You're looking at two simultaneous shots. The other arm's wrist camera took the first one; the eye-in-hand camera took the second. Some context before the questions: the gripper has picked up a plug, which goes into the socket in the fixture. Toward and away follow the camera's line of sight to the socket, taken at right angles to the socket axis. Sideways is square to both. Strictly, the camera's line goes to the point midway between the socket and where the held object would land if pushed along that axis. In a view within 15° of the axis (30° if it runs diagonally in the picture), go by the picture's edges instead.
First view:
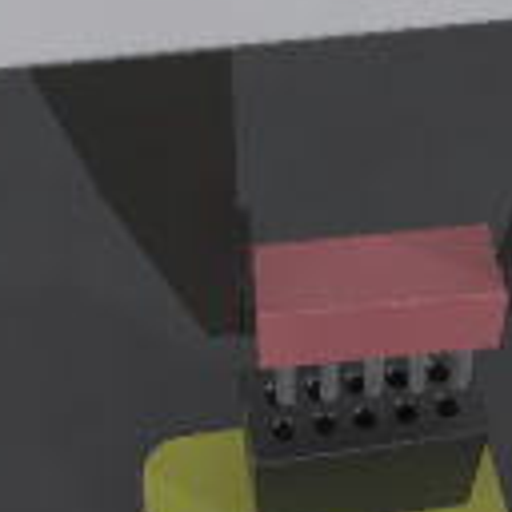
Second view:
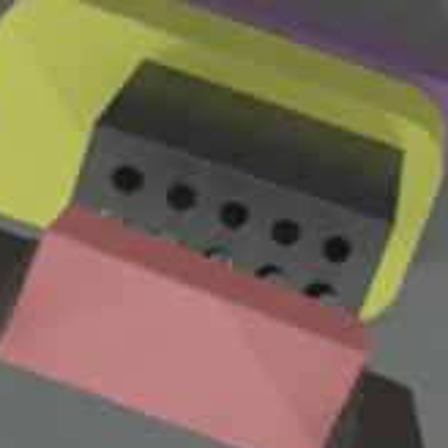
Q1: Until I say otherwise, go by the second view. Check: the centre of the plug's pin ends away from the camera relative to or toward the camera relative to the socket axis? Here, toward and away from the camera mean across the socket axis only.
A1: Away

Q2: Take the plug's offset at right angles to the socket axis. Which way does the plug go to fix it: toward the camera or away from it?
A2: Toward the camera, 1.8 mm.

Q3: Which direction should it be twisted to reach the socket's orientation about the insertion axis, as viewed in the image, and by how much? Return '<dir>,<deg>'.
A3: counterclockwise,3.8

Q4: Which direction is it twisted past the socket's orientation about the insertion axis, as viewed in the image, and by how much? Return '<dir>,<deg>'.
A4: clockwise,3.8

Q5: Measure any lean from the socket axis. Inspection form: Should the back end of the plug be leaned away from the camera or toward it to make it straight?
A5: The back end should be leaned 9.1° away from the camera.

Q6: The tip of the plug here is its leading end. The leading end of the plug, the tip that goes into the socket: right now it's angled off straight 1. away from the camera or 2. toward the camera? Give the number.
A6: 1
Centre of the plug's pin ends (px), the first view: (369, 374)
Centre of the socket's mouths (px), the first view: (361, 400)
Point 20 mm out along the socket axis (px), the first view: (367, 344)
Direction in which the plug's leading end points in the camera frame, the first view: [0.08, 0.61, 0.79]
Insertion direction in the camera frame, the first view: [0.07, 0.47, 0.88]
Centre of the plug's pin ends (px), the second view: (209, 287)
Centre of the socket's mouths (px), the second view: (224, 239)
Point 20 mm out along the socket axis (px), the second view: (200, 299)
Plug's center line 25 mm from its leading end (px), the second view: (185, 348)
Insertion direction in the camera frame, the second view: [-0.06, -0.33, 0.94]
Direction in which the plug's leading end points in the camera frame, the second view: [-0.13, -0.19, 0.97]
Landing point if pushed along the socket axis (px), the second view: (224, 251)
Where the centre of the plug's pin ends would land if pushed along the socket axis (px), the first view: (365, 408)
